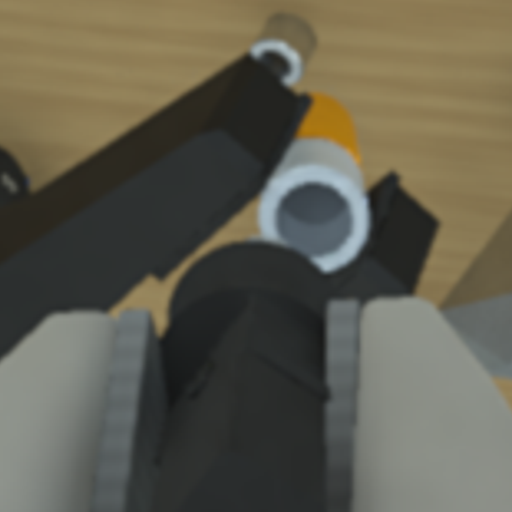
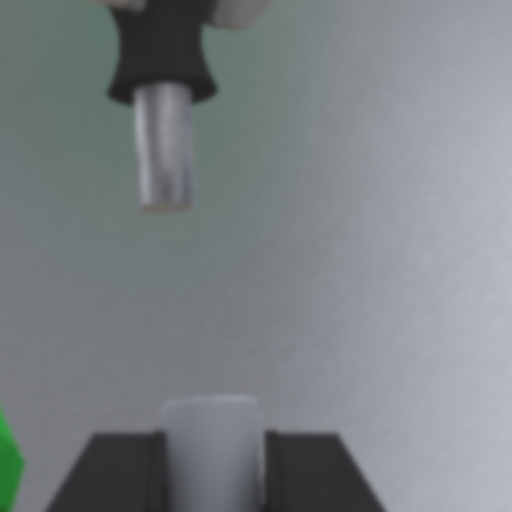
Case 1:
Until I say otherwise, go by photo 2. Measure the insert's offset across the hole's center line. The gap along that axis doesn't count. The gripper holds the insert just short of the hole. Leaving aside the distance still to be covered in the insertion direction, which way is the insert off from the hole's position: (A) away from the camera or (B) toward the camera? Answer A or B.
B

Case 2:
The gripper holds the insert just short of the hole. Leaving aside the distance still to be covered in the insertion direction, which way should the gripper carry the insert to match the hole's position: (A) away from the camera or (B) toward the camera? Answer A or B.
A

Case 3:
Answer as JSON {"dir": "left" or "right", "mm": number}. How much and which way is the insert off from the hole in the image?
{"dir": "left", "mm": 3.7}
